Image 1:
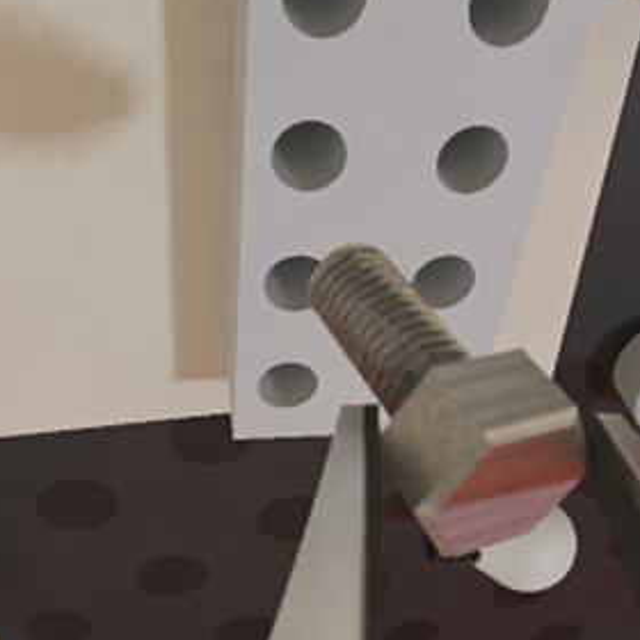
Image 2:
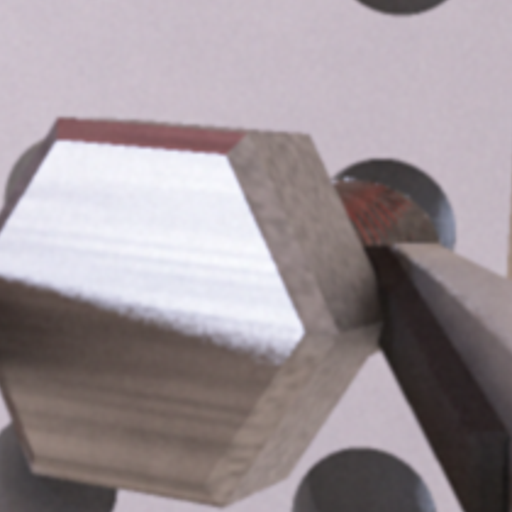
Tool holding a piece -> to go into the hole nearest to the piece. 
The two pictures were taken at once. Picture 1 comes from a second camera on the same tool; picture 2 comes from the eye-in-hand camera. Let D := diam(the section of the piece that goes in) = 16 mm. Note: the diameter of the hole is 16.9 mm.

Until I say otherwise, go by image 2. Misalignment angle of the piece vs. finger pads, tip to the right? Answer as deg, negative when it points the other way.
26
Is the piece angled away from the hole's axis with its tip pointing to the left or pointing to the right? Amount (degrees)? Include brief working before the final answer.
Tip at (364, 264)
50 mm back along its center line: (143, 305)
If it were straight, that would be at (329, 315)
The difference has a component of 188.7 px to the left
At about 14.72 px/mm, that's 188.7 / 14.72 = 12.8 mm
Its tail end leans asin(12.8 / 50) = 15° that way, so its tip points to the right
So: 15 deg right
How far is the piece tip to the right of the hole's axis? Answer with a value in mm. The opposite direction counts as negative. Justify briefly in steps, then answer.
Tip at (364, 264), hole at (382, 230)
Gap along the axis ≈ 47.9 mm
Pushed straight in, it lands at (383, 236)
Its miss has a component of 0.3 px to the right
Scale that way ≈ 8.62 px/mm
Offset = 0.3 / 8.62 = 0.0 mm
So: 0.0
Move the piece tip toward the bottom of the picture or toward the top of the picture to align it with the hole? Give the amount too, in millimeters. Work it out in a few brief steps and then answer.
Tip at (364, 264), hole at (382, 230)
Gap along the axis ≈ 47.9 mm
Pushed straight in, it lands at (383, 236)
Its miss has a component of 6.6 px toward the bottom of the picture
Scale that way ≈ 8.55 px/mm
Offset = 6.6 / 8.55 = 0.8 mm
So: 0.8 mm up
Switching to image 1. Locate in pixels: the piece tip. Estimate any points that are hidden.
(347, 279)
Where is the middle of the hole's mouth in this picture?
(309, 157)
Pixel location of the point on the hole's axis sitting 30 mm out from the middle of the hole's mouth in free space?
(331, 229)
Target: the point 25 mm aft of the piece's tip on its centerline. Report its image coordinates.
(414, 366)
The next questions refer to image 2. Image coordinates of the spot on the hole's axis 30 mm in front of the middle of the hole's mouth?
(372, 244)
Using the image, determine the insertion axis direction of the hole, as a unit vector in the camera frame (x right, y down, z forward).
[0.22, 0.08, 0.97]
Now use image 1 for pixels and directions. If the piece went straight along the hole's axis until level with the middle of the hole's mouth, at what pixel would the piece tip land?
(309, 153)
